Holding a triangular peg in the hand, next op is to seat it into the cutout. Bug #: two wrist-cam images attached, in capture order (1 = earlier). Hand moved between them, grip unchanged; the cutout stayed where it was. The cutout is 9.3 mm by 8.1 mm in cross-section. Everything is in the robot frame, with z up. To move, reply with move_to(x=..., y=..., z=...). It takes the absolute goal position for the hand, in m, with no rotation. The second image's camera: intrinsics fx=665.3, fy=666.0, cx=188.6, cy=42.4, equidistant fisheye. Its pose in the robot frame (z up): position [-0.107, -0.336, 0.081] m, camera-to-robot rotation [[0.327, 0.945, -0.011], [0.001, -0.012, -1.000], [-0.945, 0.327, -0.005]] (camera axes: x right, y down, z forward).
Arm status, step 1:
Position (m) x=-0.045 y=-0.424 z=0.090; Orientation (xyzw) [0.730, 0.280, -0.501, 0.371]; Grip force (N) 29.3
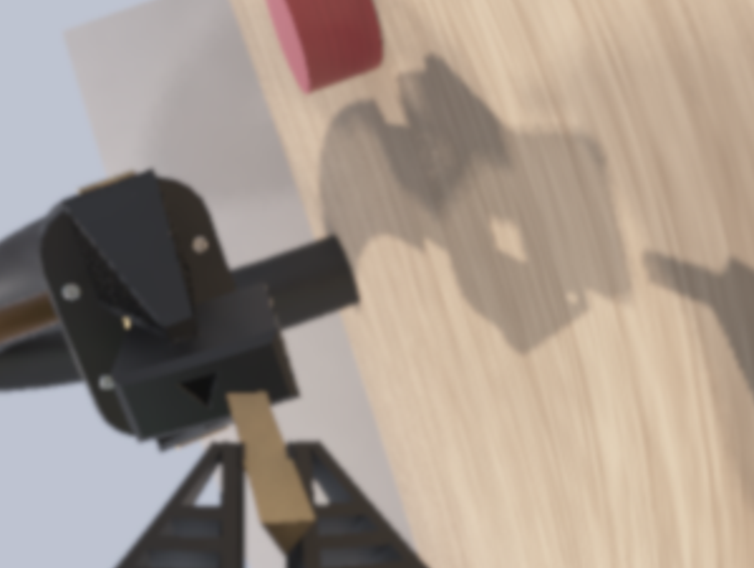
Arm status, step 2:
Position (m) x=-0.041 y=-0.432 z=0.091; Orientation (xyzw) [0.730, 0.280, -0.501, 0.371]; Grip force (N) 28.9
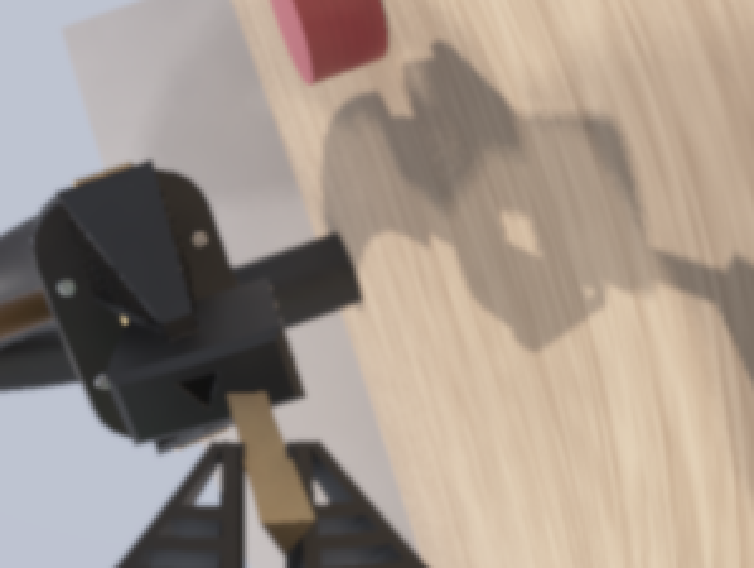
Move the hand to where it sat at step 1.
move_to(x=-0.045, y=-0.424, z=0.090)
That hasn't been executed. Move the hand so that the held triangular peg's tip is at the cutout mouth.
move_to(x=-0.042, y=-0.443, z=0.100)
